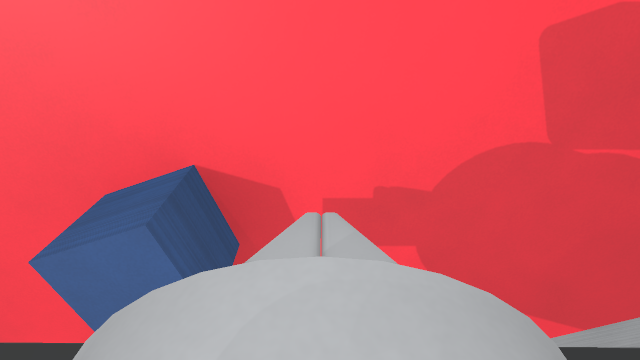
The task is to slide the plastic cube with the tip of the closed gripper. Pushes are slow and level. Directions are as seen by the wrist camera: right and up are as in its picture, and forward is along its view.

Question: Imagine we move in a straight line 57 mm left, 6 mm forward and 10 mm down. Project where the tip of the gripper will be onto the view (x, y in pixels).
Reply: (122, 252)

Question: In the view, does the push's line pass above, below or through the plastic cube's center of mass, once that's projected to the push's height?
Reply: Above it

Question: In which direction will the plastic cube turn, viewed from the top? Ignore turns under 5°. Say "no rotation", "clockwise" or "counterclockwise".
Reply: counterclockwise

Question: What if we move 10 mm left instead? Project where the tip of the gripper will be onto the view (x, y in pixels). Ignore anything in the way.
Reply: (283, 219)

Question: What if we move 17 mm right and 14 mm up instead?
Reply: (386, 167)
